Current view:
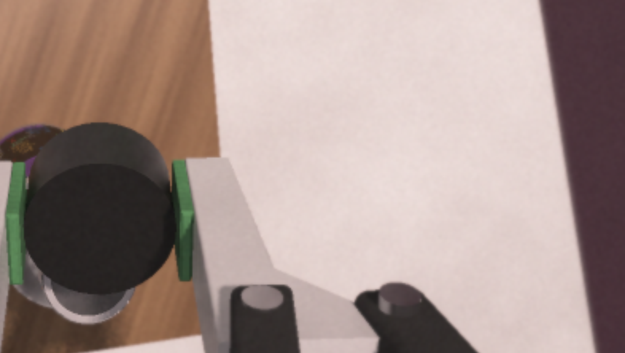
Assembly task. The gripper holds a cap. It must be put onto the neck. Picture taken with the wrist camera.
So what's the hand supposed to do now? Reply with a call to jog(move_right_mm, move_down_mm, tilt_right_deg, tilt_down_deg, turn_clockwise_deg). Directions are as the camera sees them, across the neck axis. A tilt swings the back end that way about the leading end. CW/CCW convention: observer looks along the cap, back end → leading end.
jog(-0.9, 15.3, 8, -17, 0)
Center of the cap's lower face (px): [99, 185]
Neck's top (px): [90, 277]
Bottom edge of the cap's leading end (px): [99, 245]
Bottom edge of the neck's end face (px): [90, 324]
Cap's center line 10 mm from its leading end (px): [99, 219]
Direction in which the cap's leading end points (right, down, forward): [-0.03, -0.44, 0.90]
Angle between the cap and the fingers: 0°
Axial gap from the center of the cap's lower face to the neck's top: 3.5 mm
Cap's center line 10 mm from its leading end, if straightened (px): [110, 199]
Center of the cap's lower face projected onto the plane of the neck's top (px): [95, 180]
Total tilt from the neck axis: 19°
